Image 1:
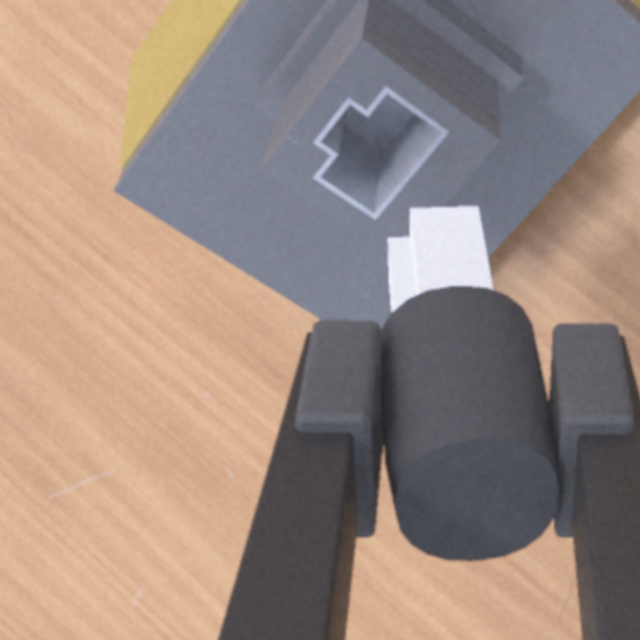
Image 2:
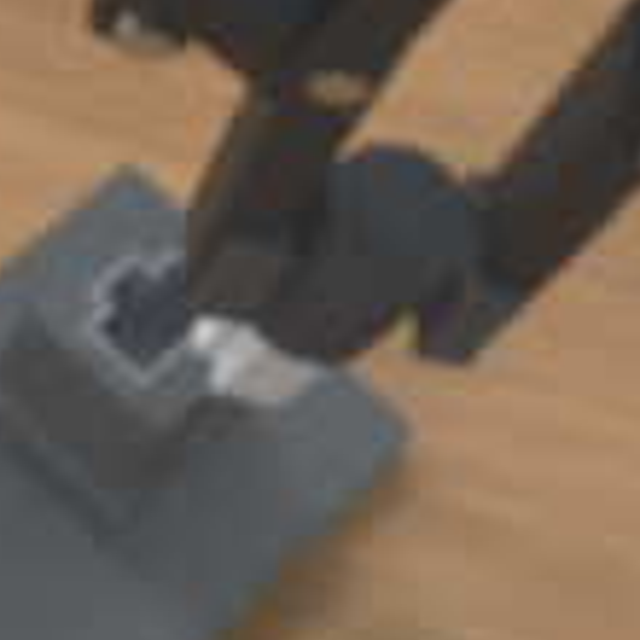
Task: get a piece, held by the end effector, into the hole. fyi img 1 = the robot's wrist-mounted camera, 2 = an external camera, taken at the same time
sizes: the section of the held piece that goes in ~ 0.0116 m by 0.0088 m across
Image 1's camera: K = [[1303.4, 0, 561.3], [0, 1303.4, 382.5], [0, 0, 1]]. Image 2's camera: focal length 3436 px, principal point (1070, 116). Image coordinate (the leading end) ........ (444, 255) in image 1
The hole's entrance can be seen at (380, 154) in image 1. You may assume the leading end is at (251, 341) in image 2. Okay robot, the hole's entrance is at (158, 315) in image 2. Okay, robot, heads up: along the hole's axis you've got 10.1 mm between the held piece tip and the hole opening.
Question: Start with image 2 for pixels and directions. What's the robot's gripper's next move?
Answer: Swing the piece's tail end 6° left and 4° up in the image, pivoting on its leading end. Roll it 37° clockwise, as seen from its tail end. Shift the piece 6.9 mm left and 5.8 mm up in the image. Then push it straight in.
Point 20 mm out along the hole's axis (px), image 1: (367, 251)
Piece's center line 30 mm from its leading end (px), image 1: (471, 460)
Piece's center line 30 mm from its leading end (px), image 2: (377, 234)
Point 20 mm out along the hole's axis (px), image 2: (215, 226)
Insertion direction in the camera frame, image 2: [-0.47, 0.46, 0.76]
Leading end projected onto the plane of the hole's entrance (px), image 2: (221, 384)
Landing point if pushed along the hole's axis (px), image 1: (445, 208)
